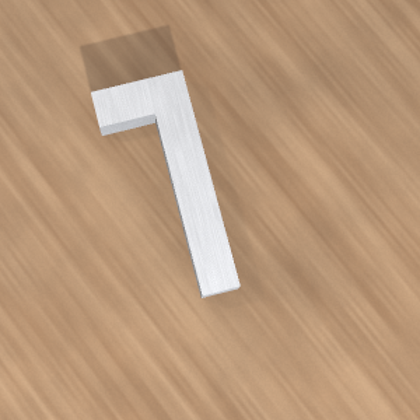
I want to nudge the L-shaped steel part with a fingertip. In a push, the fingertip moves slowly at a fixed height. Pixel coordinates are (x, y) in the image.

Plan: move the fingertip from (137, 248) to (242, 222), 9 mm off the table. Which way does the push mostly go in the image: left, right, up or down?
right

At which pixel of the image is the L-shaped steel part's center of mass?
(177, 167)

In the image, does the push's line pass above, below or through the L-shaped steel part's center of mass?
Below it

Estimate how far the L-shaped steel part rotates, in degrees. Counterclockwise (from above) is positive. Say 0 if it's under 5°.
32
